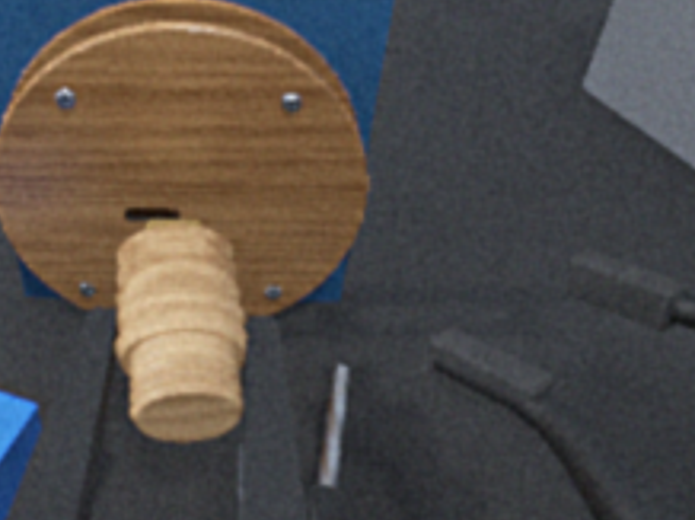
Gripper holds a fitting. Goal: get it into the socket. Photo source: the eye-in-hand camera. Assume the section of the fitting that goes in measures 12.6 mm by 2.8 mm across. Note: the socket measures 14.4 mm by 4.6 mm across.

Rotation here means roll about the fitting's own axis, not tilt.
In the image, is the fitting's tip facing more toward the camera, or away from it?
Away

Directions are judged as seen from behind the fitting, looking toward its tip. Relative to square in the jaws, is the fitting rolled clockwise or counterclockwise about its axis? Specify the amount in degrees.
Counterclockwise, 1 degree
